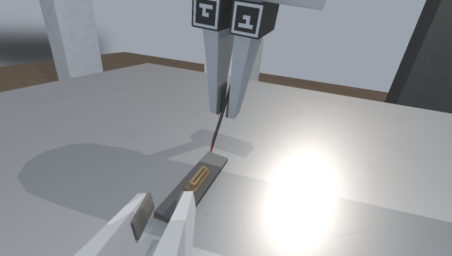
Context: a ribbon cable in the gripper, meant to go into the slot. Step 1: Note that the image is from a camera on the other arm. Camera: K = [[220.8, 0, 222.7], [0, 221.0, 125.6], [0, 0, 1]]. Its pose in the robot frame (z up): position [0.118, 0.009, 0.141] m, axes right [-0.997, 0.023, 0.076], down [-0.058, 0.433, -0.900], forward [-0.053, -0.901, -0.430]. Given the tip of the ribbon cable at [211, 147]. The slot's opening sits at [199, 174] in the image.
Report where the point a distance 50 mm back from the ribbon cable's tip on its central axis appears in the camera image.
[228, 95]
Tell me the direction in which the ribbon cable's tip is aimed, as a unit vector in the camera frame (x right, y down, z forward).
[-0.28, 0.83, 0.48]
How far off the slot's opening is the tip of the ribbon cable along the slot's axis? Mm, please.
29.9 mm
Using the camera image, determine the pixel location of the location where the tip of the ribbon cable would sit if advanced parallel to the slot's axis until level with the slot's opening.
[206, 175]
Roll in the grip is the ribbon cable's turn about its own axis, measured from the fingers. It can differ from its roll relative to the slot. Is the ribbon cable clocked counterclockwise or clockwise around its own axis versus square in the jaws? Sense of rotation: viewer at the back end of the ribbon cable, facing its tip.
counterclockwise
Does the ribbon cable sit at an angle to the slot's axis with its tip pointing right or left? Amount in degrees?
left, 7°
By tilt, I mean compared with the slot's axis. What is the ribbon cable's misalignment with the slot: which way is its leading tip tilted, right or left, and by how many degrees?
Left, 7 degrees
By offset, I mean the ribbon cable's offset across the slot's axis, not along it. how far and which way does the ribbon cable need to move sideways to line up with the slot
7.1 mm left
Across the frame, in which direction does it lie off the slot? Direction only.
right
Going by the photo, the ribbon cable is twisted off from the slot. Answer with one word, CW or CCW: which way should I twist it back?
CW
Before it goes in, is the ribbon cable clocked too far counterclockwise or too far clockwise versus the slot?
counterclockwise
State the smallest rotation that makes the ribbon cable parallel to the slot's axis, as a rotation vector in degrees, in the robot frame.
[3, 7, 0]
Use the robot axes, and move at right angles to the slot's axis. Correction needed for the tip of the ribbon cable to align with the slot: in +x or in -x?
+x
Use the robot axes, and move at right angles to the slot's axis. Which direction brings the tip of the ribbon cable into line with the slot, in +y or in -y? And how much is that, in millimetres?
+y, 0.7 mm
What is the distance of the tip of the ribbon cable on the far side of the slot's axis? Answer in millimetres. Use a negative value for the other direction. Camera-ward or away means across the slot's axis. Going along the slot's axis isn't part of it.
1.0
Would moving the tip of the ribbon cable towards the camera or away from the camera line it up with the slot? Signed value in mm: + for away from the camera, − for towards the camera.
-1.0
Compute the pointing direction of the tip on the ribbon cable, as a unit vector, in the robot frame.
[0.20, -0.08, -0.98]
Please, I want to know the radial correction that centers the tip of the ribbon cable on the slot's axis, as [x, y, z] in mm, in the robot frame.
[7.1, 0.7, 0.5]
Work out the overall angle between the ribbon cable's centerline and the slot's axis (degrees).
8°
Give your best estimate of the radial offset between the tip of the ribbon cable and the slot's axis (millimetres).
7.2 mm
